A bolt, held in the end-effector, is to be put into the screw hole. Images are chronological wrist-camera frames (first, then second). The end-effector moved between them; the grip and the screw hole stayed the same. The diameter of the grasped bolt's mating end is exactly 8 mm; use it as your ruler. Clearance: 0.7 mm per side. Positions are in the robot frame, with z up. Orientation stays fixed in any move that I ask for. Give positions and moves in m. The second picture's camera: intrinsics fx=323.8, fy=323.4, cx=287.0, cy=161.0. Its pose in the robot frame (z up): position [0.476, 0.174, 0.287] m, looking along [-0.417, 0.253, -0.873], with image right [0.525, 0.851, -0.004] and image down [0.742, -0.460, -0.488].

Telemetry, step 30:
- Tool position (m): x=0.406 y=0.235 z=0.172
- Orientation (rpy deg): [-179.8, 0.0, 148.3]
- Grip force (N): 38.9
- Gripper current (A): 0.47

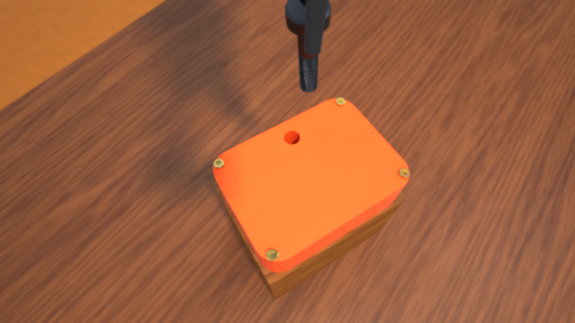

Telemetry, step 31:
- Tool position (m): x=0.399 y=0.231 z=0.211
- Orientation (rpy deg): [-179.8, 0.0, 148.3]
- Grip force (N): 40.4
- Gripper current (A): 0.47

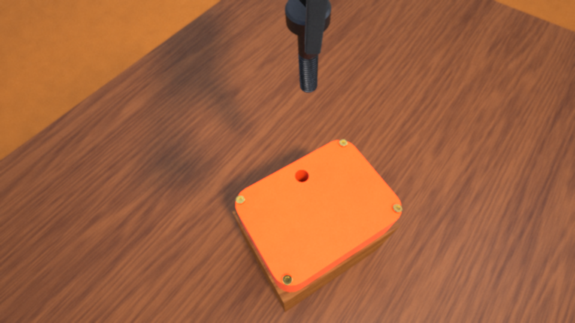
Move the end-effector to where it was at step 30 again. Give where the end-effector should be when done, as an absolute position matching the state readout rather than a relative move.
x=0.406 y=0.235 z=0.172
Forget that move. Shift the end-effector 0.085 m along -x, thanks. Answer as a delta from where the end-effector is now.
x=-0.085 y=0.000 z=0.000
